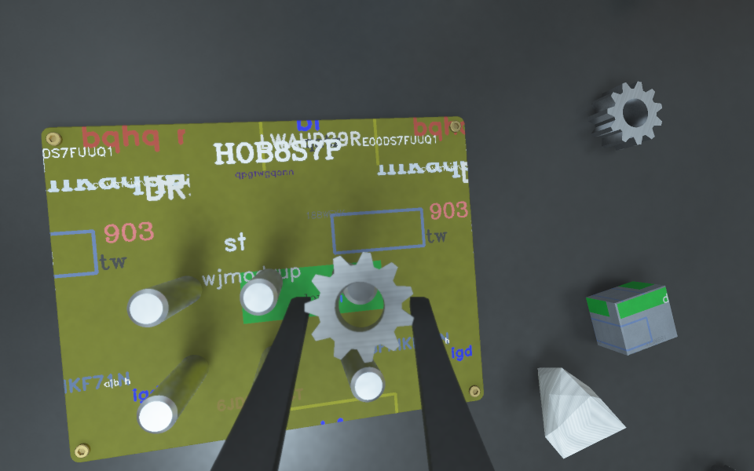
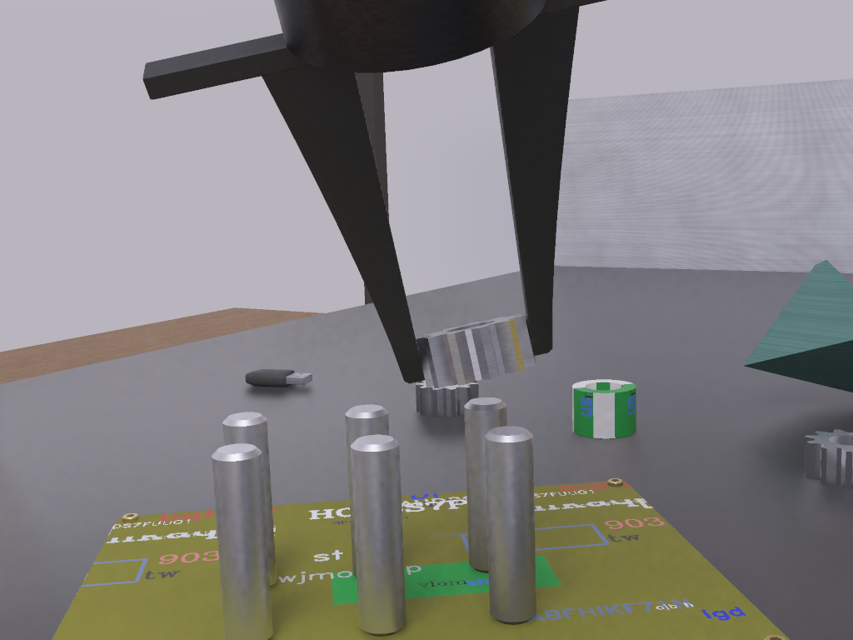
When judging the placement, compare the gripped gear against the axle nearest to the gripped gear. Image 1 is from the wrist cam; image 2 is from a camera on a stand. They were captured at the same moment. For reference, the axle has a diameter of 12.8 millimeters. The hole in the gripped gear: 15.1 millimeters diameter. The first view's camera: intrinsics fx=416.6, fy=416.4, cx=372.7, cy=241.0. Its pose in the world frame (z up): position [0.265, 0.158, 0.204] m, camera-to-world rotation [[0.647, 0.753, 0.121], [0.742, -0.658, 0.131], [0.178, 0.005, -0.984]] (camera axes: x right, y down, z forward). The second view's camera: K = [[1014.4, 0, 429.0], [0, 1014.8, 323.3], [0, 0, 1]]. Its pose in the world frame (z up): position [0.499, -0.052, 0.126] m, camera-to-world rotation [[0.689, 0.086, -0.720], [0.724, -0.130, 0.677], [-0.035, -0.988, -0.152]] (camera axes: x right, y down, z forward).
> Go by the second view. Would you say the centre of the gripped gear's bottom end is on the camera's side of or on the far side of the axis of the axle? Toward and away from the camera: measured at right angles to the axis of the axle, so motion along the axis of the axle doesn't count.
camera's side
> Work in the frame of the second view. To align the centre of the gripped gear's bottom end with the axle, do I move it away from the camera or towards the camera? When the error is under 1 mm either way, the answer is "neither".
away
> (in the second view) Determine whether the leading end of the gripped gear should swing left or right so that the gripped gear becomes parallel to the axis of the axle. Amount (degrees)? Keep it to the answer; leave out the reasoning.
11° left
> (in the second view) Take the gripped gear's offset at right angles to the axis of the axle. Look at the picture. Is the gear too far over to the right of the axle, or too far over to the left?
left
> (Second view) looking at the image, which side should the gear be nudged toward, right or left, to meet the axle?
right
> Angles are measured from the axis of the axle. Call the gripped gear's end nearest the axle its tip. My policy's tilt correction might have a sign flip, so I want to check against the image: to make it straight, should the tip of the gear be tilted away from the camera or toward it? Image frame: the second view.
The tip should be tilted away from the camera.
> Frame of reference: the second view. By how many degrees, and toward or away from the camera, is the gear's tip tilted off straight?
5 degrees, toward the camera.
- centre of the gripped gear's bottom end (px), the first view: (361, 304)
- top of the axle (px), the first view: (361, 287)
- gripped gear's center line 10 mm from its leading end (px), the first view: (360, 305)
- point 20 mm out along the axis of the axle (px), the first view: (370, 294)
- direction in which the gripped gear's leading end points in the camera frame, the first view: [0.00, 0.10, 0.99]
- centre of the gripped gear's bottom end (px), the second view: (481, 374)
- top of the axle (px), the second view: (485, 401)
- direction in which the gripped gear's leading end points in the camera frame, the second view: [0.22, 0.98, 0.05]
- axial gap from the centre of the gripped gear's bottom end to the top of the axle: 9 mm
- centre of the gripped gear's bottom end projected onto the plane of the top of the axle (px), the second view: (482, 404)
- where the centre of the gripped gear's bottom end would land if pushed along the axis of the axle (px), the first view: (357, 300)
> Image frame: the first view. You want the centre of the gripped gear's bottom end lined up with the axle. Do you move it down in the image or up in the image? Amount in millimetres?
5 mm up
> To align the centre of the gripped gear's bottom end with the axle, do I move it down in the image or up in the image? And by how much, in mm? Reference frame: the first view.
5 mm up
